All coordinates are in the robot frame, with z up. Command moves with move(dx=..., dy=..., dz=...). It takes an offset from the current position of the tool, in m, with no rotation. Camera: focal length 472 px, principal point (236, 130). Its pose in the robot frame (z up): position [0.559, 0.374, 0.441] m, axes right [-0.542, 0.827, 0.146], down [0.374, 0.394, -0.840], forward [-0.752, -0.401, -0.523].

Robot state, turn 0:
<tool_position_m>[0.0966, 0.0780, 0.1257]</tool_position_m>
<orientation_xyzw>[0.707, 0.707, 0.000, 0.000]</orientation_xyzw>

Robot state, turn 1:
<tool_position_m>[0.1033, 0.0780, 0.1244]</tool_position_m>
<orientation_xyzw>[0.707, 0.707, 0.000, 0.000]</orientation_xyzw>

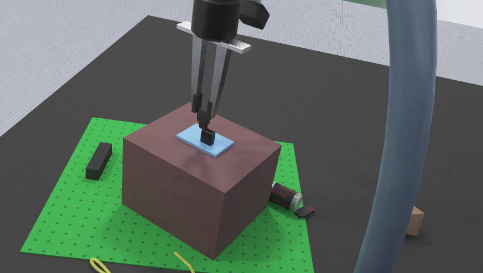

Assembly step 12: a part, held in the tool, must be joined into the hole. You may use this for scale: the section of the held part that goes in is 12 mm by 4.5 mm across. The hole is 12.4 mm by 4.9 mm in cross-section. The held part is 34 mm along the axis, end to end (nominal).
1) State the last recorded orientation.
[0.707, 0.707, 0.000, 0.000]
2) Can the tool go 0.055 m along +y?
move(dx=0.0000, dy=0.0550, dz=0.0000)
